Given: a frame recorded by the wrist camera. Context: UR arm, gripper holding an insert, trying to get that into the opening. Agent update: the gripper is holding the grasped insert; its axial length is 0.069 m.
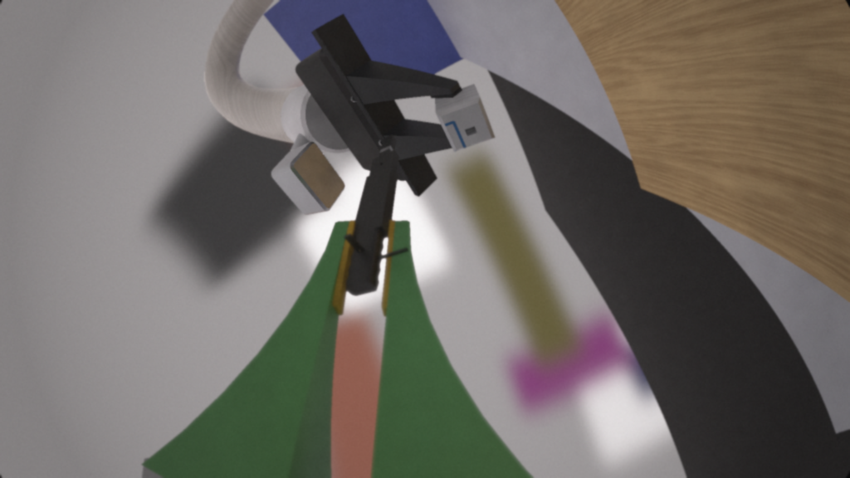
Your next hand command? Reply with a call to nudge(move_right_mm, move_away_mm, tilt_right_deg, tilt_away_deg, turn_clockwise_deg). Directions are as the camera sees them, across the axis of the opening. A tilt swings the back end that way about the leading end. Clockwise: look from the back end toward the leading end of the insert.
nudge(32.2, -0.5, 0, 0, 1)

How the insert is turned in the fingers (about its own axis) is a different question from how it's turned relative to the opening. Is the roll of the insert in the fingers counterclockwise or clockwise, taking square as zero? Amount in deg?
25.8 deg counterclockwise
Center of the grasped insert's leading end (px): (390, 139)
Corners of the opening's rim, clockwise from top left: (464, 129), (474, 126), (477, 132), (467, 136)
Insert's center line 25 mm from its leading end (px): (382, 175)
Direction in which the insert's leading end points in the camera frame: [0.01, -0.73, 0.68]
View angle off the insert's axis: 28.9 deg
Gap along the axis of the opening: 5.1 mm
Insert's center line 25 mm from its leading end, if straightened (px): (382, 175)
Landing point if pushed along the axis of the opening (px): (391, 133)
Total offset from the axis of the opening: 32.2 mm
